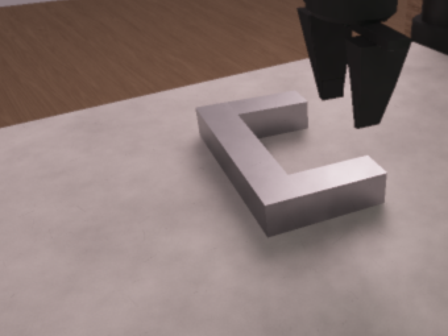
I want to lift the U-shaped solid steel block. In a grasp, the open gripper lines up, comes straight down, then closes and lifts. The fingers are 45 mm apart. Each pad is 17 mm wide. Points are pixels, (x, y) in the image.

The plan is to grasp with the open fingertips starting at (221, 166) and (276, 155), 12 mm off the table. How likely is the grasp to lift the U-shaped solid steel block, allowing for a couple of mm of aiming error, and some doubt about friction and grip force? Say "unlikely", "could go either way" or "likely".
could go either way
